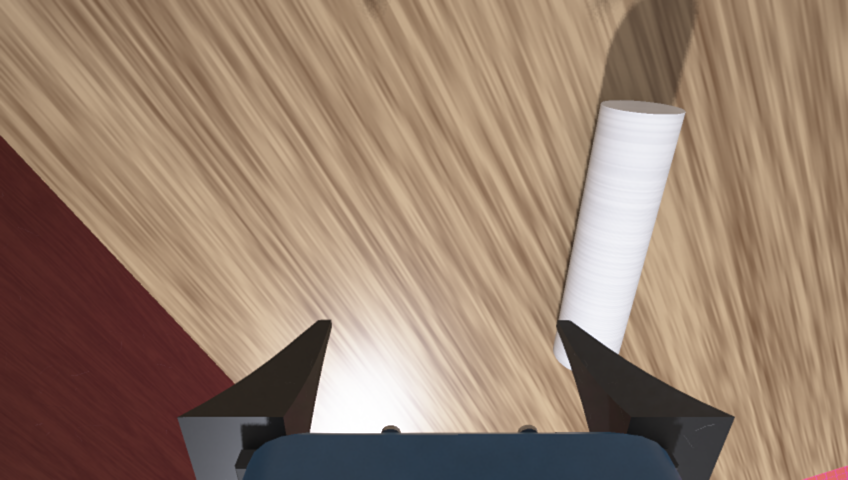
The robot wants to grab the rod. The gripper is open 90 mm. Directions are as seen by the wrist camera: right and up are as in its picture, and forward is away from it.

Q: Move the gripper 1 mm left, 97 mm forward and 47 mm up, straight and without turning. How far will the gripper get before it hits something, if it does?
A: About 82 mm
